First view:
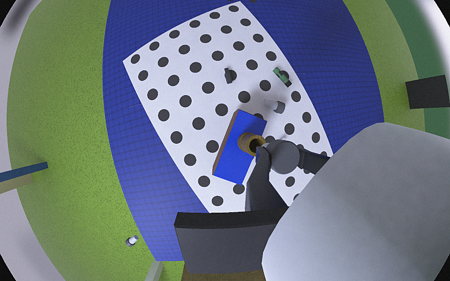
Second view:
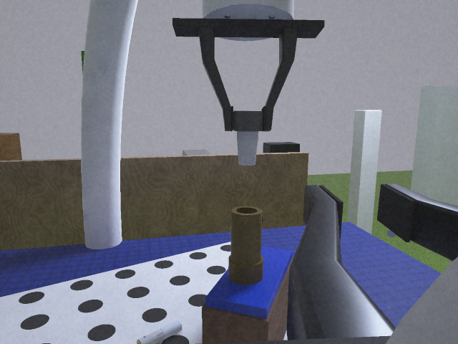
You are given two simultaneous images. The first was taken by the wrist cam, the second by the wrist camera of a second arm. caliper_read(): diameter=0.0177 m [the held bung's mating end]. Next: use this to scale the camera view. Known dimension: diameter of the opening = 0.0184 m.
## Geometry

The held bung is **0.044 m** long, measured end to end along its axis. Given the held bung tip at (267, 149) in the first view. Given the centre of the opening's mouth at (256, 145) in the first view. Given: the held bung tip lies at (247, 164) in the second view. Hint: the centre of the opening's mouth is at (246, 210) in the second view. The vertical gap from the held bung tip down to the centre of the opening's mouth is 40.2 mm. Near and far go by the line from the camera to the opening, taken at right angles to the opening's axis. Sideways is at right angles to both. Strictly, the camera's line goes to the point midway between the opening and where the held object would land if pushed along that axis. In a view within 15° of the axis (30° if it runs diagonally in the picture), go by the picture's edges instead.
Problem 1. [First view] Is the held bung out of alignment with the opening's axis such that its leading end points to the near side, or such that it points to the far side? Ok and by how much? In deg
0°
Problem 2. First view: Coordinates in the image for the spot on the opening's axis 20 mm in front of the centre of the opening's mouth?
(261, 147)
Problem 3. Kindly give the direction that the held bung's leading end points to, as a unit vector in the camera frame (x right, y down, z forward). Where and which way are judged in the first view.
[-0.06, -0.07, 1.00]
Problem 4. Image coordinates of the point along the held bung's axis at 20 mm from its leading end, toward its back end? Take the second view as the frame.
(247, 140)
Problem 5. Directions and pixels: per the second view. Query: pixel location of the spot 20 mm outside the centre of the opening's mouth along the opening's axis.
(246, 187)
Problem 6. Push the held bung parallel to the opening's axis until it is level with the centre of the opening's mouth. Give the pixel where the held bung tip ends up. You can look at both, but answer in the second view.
(246, 210)
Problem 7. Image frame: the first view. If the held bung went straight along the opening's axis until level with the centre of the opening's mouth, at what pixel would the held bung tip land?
(256, 145)
